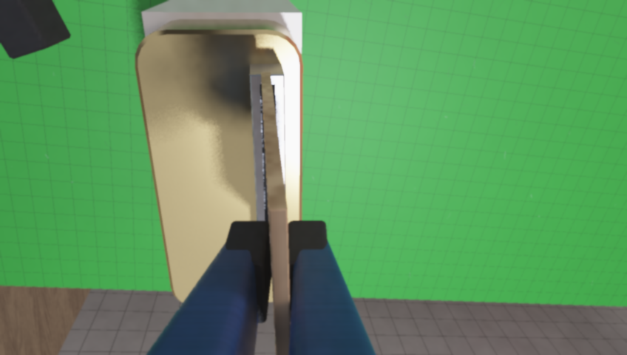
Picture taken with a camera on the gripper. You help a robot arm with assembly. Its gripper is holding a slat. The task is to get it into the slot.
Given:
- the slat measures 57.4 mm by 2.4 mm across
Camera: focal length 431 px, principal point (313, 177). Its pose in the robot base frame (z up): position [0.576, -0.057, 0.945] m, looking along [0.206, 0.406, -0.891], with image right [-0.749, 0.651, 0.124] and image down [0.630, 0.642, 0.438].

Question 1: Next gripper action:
Tilt the slat's tail end 3° closer to the camera, pivoting on its leading end. Move the slat 5 mm farther from the camera. Then slide it straight in.

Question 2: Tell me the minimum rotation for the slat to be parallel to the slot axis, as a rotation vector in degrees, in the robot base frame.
[2, -2, 0]

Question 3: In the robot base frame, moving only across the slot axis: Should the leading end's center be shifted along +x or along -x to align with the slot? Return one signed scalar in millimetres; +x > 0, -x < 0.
3

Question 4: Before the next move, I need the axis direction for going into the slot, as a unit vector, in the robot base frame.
[0.00, 0.00, -1.00]

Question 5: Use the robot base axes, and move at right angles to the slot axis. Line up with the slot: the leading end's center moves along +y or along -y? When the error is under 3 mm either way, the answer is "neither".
+y

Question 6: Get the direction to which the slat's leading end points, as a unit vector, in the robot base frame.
[-0.04, -0.04, -1.00]

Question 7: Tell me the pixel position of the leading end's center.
(270, 170)

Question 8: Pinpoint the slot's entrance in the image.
(270, 182)

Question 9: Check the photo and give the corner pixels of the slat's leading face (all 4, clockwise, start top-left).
(260, 72), (270, 72), (277, 248), (269, 248)

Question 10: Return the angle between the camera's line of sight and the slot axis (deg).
27°

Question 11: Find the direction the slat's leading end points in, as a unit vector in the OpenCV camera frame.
[-0.12, -0.49, 0.86]

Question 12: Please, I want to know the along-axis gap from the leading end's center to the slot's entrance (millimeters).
2 mm

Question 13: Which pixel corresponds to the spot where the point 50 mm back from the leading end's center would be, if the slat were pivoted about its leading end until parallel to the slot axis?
(279, 283)

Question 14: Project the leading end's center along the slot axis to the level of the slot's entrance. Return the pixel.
(269, 167)
